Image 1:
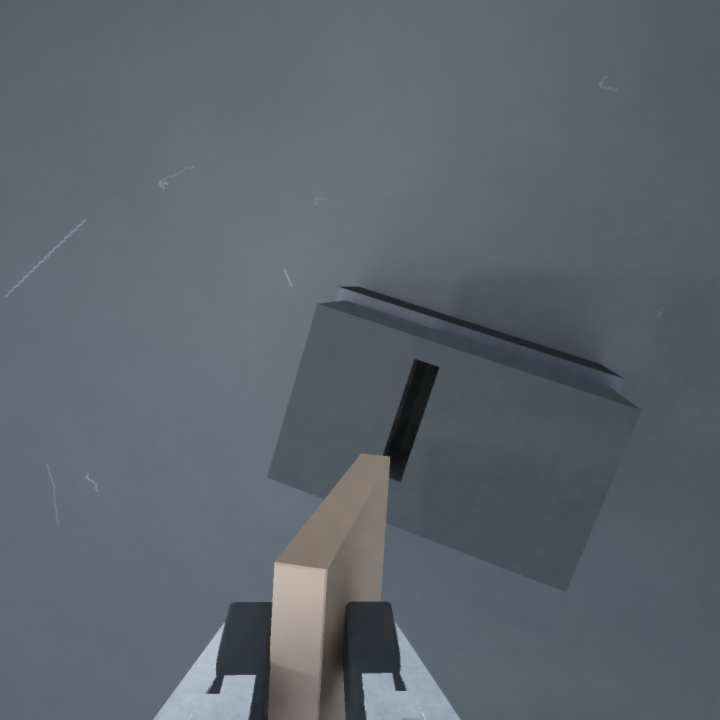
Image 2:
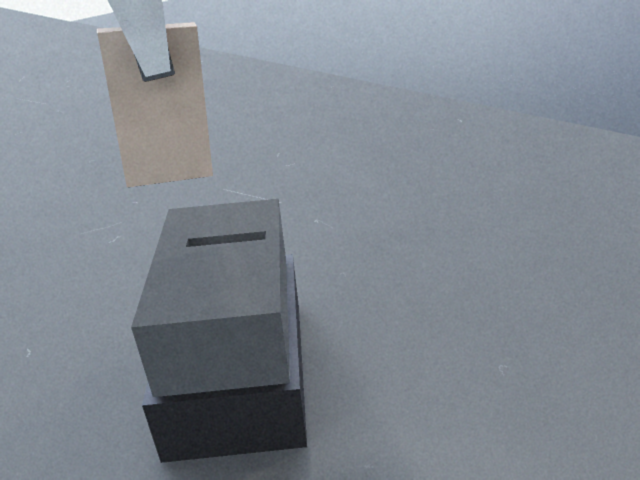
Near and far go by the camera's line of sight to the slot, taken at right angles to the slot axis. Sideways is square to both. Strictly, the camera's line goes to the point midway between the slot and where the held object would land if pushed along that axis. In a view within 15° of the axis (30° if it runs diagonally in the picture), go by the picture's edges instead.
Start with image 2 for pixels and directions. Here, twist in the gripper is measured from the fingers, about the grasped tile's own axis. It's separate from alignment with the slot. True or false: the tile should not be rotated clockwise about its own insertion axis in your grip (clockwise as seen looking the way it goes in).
True
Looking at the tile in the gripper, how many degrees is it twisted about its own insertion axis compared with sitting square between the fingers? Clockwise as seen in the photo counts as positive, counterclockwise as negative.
2°
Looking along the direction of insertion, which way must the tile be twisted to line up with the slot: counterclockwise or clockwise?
clockwise
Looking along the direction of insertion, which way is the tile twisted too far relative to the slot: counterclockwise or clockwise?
counterclockwise
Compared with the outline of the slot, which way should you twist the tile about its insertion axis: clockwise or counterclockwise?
Twist it clockwise.
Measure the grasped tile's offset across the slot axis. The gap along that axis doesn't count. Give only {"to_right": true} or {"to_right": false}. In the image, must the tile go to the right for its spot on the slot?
{"to_right": true}
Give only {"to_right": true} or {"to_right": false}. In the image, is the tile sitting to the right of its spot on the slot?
{"to_right": false}
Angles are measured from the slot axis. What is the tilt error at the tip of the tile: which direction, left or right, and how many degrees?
Left, 4°
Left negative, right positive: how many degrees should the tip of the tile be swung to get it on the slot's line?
4°
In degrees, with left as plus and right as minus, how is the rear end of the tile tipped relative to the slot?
-4°
